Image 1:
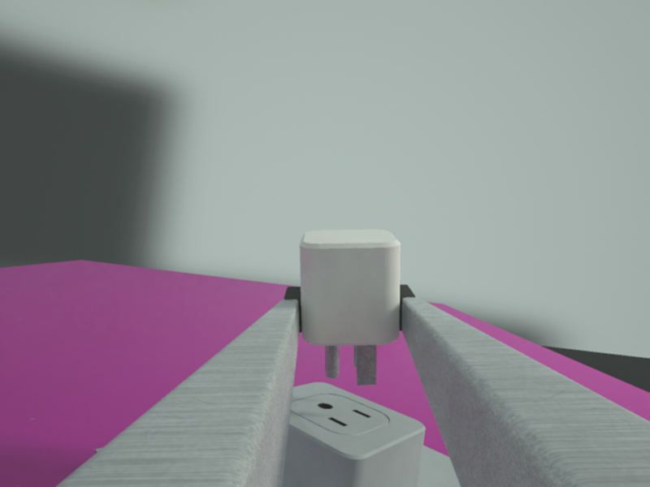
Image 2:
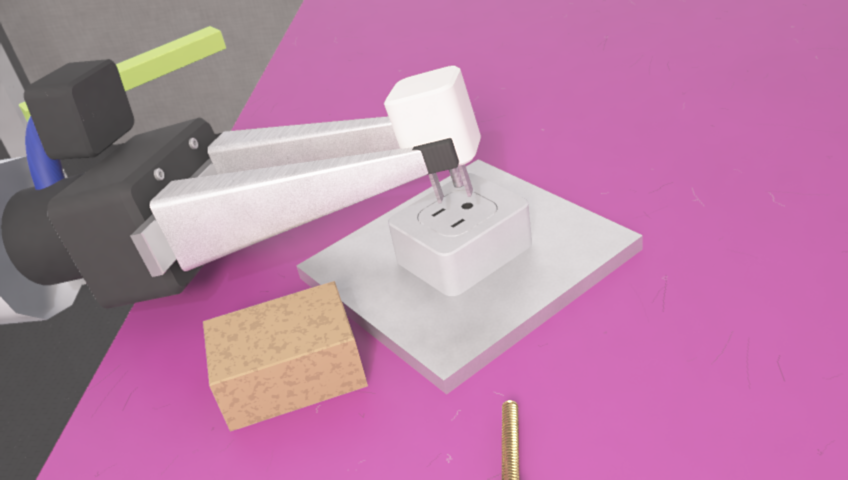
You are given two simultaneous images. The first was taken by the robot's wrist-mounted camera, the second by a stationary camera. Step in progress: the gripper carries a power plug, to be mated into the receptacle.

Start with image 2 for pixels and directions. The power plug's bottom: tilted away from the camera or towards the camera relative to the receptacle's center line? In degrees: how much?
10 degrees towards
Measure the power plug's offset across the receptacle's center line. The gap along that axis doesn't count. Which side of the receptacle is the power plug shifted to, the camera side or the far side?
The camera side, 2.8 mm.
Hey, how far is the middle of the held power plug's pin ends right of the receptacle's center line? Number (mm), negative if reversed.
+1.6
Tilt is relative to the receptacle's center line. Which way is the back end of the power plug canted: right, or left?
It's canted left.
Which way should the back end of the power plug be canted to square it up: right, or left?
It should be canted right.
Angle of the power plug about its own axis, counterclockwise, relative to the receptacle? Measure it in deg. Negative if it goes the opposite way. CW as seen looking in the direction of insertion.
+43
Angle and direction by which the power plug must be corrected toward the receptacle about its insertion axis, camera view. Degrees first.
43° clockwise
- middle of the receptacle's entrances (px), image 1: (338, 412)
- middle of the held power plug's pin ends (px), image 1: (349, 375)
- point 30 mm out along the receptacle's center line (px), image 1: (349, 323)
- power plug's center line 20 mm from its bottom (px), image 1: (349, 319)
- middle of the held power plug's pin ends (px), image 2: (457, 191)
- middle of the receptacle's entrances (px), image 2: (457, 212)
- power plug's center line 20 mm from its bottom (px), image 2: (443, 148)
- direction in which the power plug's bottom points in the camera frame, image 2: [0.31, 0.85, 0.42]
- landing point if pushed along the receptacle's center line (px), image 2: (461, 215)
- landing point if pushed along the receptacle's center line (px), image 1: (345, 410)
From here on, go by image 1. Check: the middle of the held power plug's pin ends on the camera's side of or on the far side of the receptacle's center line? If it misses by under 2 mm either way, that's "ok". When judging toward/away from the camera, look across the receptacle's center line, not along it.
far side
